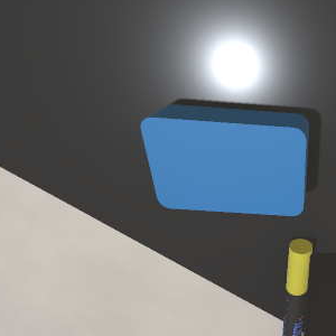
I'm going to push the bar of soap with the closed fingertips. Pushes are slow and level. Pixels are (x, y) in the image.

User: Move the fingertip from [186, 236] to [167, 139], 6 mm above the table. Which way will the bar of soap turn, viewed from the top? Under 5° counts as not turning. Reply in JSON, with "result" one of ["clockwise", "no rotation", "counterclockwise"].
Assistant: {"result": "clockwise"}
